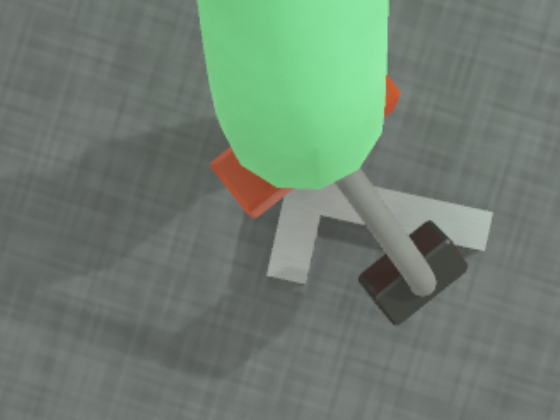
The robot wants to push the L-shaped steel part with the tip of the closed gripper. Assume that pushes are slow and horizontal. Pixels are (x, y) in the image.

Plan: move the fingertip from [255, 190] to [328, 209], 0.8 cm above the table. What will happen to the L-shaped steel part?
It slides along with almost no turn.
